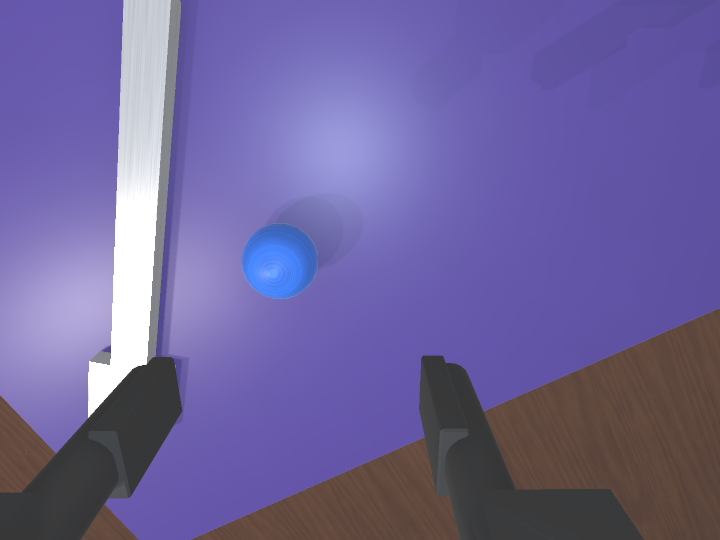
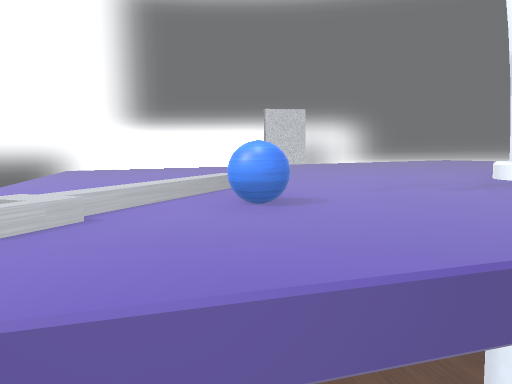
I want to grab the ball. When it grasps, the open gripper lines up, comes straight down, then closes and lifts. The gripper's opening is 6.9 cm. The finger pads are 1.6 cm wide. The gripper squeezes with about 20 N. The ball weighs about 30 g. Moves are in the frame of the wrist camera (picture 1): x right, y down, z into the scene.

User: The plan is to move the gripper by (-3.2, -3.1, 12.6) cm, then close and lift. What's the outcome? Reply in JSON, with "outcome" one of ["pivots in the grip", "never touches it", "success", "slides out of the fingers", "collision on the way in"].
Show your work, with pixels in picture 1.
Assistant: Open fingertips: (212, 273) and (333, 272)
Their height above the table: 3.8 cm
Way in: clear.
The fingers overlap it by 0.8 cm from their tips.
They meet a corner or a slope.
That's too steep for friction to hold.
Answer: {"outcome": "slides out of the fingers"}
